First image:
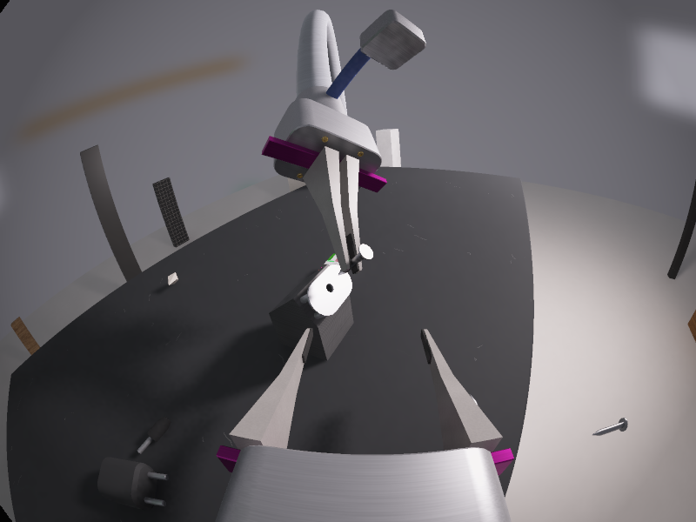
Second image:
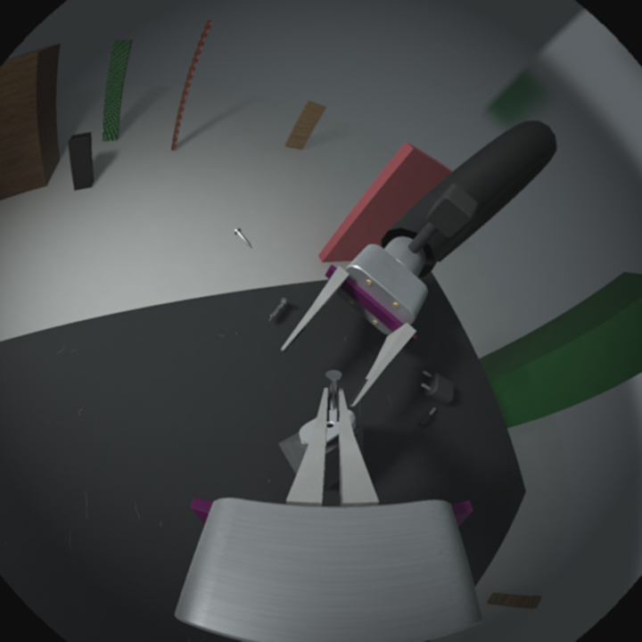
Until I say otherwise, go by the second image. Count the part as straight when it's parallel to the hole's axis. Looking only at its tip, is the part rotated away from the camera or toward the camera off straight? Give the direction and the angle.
Away from the camera, 5°

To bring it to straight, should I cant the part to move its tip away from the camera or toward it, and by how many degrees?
Tip toward the camera, 5°

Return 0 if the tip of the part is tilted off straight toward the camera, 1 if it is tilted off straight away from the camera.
1

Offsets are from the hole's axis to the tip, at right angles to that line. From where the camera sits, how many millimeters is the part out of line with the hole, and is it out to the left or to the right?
3 mm, to the right

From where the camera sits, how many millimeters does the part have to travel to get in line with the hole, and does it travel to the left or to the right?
3 mm, to the left

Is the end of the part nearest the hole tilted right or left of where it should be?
left

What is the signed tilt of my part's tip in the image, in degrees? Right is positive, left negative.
-5°

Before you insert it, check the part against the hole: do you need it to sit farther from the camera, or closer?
Farther

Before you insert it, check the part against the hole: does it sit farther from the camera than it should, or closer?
Closer
